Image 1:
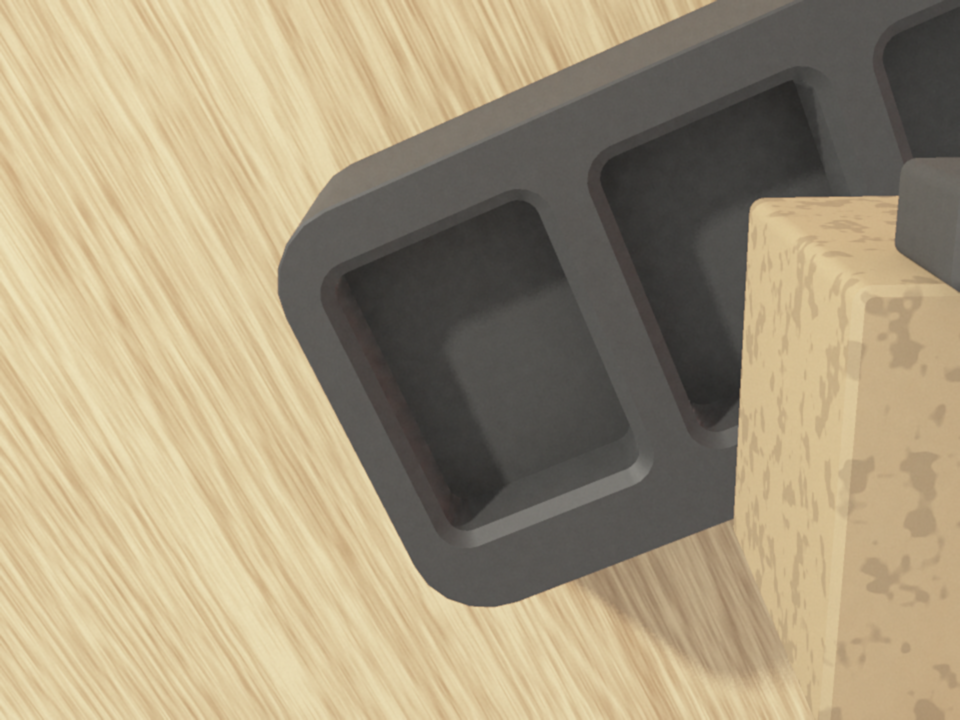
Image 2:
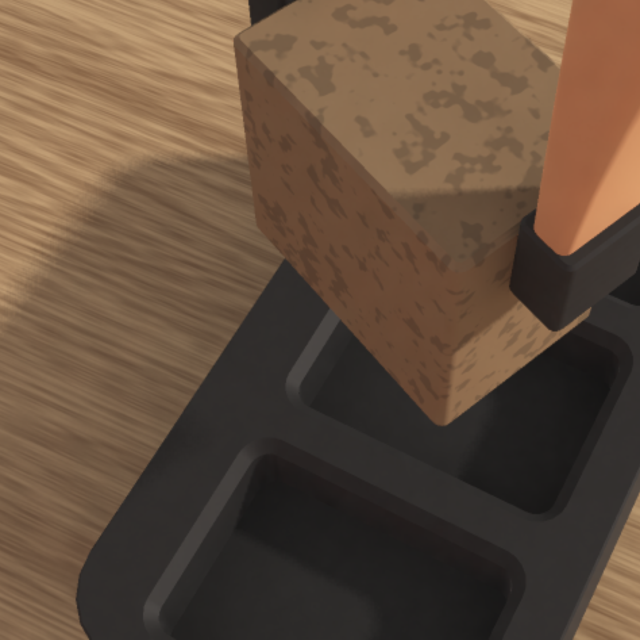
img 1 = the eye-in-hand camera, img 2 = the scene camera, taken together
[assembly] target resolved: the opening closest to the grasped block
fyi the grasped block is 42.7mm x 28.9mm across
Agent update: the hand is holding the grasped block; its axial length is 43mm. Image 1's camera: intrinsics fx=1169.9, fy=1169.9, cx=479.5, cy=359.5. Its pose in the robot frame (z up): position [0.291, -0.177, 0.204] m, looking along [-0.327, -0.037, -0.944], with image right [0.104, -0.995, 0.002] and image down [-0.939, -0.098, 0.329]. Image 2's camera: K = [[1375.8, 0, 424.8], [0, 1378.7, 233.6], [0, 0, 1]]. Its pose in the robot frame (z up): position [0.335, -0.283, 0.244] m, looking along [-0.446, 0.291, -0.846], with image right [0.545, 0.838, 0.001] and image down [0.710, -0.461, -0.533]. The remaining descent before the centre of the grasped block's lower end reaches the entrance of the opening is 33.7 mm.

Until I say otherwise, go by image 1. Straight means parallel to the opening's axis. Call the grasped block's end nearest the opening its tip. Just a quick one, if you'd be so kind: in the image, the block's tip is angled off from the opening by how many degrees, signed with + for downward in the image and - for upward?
+2°
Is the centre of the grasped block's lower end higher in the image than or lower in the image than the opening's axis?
Lower
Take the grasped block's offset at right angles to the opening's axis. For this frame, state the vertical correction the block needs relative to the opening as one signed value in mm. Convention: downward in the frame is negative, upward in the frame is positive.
+4.1 mm
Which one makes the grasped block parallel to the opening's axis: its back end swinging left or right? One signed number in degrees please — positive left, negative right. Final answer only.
-1
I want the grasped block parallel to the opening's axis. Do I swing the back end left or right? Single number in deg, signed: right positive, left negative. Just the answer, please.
1
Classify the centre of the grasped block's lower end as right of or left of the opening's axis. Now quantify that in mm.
5.2 mm right
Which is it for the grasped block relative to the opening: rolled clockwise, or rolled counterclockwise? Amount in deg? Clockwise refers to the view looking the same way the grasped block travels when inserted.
23 degrees clockwise
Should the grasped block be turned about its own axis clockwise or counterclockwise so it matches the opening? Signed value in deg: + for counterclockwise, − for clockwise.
23
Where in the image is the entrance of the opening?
[757, 268]
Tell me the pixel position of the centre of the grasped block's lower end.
[861, 372]
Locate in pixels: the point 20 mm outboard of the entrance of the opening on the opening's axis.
[791, 307]
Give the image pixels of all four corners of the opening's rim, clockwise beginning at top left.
[594, 167], [813, 73], [910, 362], [706, 443]
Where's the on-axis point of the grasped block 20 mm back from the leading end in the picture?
[917, 433]
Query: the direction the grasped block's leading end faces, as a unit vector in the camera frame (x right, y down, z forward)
[0.02, -0.30, 0.95]
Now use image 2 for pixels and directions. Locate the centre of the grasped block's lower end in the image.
[420, 268]
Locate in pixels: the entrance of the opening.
[460, 372]
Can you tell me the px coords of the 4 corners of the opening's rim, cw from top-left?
[383, 243], [627, 351], [546, 516], [290, 393]
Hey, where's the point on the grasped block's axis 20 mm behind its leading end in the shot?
[425, 192]
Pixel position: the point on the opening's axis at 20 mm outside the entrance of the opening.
[463, 313]
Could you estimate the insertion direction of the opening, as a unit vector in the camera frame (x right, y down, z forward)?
[0.00, 0.53, 0.85]
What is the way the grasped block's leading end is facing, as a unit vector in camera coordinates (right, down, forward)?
[-0.04, 0.52, 0.85]
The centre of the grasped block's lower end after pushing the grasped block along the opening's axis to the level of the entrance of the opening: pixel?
[420, 372]
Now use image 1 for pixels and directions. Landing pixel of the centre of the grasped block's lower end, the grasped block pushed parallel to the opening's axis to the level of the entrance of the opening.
[790, 295]
